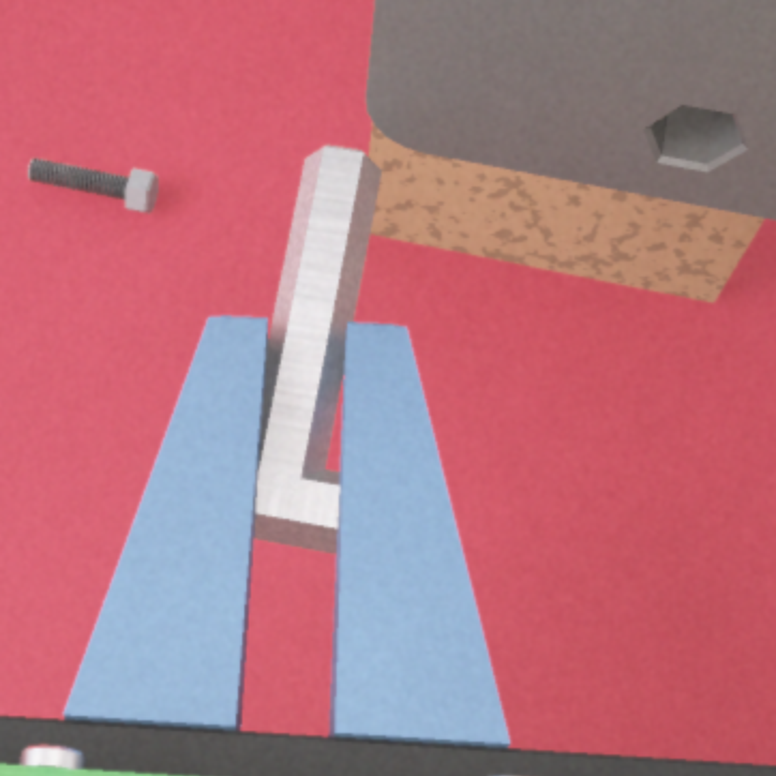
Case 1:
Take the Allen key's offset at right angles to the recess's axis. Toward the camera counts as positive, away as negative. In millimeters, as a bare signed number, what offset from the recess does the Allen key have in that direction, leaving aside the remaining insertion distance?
-11

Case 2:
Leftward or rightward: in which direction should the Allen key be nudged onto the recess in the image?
Rightward

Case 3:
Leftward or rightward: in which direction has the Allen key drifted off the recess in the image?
Leftward

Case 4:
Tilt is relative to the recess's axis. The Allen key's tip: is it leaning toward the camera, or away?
toward

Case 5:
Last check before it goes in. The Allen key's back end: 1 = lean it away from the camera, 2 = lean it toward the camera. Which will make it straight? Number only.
2
